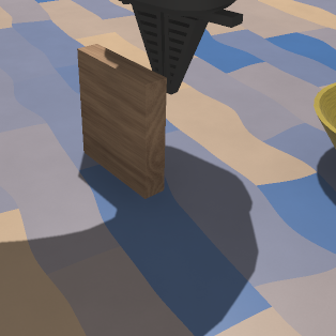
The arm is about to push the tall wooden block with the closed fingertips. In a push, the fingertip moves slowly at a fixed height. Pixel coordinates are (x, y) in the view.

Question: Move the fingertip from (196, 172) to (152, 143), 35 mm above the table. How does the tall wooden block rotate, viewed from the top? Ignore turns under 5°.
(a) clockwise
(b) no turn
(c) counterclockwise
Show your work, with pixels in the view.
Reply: In the view, it goes mostly left.
The center of mass is at (120, 119).
The push's line passes through the center of mass.
Pushing left, through the center of mass, slides it with almost no turn.
Answer: b
